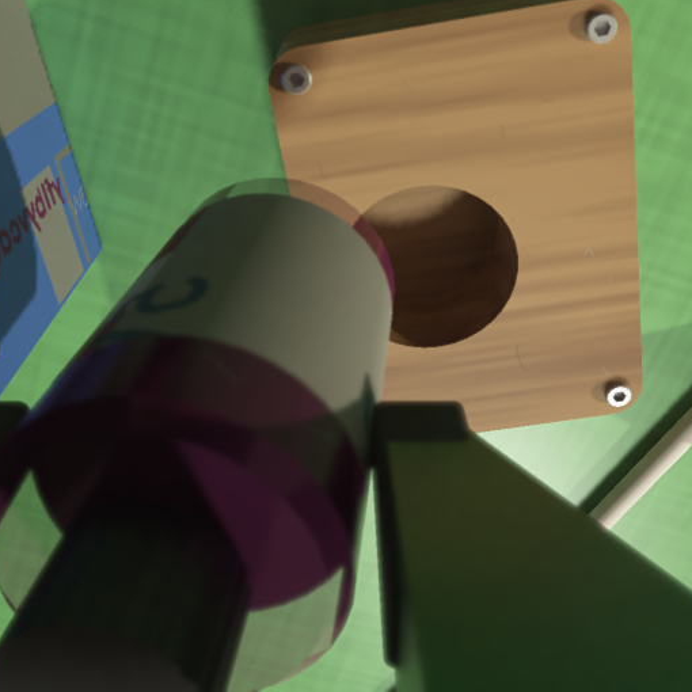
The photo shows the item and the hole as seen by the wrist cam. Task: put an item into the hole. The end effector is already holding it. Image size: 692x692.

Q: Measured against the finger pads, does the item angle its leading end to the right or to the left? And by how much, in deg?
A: right, 7 degrees
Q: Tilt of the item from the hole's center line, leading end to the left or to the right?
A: right
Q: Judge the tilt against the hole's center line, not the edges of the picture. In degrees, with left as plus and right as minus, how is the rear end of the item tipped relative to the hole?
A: +7°
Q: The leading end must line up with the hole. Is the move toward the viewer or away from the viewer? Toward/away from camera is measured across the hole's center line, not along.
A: away
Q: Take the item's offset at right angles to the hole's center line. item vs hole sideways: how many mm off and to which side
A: 25.3 mm, left
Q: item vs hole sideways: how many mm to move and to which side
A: 25.3 mm, right
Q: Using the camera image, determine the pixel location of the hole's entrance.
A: (428, 270)
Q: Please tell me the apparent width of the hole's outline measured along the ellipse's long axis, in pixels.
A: 180 px
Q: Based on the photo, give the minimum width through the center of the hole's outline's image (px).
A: 160 px
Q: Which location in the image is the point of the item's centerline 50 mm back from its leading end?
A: (180, 516)
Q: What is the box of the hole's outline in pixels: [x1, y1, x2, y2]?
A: [338, 185, 518, 347]
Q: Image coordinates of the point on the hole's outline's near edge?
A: (425, 185)
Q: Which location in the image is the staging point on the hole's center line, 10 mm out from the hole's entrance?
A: (434, 293)
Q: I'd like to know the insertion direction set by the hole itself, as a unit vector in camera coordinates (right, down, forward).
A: [0.00, -0.36, 0.93]
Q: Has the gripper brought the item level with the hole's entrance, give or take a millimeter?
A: no
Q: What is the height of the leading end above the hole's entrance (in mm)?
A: 31.7 mm
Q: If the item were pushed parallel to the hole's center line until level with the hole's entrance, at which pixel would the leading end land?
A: (294, 204)
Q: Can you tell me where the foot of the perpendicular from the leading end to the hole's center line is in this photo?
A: (449, 356)
